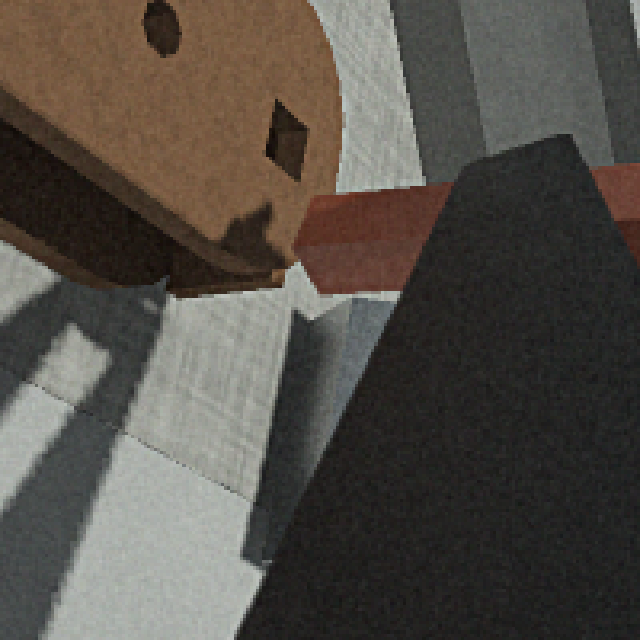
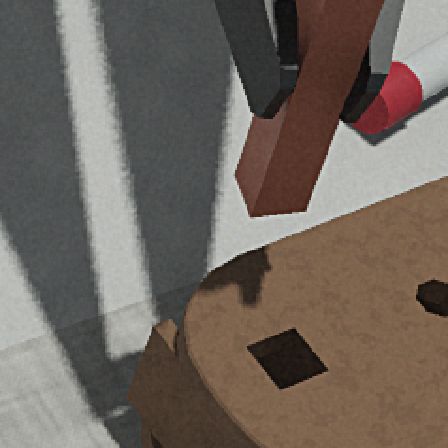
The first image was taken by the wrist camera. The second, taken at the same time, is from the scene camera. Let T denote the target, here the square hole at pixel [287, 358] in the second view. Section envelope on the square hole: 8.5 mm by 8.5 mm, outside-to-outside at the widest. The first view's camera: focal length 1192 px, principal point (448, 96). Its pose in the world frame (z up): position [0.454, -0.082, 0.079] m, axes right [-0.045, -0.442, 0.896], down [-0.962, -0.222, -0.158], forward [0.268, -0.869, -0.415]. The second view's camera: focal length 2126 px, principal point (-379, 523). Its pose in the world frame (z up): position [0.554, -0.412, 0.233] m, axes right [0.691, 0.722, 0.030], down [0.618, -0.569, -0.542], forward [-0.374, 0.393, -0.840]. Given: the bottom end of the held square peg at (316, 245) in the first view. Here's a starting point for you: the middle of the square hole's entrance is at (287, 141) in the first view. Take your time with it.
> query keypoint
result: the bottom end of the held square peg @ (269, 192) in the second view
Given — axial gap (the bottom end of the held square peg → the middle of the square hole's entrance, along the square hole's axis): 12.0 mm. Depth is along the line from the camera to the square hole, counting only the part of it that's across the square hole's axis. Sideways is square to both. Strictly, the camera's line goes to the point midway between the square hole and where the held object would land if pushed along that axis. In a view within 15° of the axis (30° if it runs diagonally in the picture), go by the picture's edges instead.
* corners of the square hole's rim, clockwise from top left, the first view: (275, 97), (309, 129), (299, 184), (264, 154)
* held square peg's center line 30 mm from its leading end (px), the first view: (565, 224)
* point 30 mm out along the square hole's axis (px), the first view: (494, 106)
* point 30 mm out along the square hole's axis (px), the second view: (354, 219)
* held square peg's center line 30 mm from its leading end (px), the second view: (321, 43)
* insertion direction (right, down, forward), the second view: [-0.03, 0.54, 0.84]
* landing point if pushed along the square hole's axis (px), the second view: (246, 247)
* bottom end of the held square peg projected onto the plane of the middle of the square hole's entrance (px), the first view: (231, 256)
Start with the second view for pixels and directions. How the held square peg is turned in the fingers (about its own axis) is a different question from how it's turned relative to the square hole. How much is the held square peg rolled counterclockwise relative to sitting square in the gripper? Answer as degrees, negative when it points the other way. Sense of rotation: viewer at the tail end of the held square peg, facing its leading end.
9.8
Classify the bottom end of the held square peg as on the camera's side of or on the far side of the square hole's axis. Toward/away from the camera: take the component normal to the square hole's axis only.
far side
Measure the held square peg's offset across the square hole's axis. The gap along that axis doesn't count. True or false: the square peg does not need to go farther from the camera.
True
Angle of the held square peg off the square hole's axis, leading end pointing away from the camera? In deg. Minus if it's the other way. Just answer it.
3.1
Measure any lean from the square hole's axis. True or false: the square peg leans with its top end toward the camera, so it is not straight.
True
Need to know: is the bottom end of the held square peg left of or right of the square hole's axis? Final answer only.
left
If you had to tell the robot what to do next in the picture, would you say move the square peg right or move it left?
I'd say move it right.
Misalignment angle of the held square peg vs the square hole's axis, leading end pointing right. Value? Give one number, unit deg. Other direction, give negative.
2.5
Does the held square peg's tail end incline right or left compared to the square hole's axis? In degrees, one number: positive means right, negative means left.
-2.5
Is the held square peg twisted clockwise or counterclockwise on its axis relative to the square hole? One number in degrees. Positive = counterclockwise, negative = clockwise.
-17.8
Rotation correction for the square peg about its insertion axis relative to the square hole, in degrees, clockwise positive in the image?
-17.8
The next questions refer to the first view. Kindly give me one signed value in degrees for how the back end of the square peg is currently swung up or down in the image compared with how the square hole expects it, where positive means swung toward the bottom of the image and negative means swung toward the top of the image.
+2.2°
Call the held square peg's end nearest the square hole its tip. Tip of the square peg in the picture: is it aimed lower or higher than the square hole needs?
higher
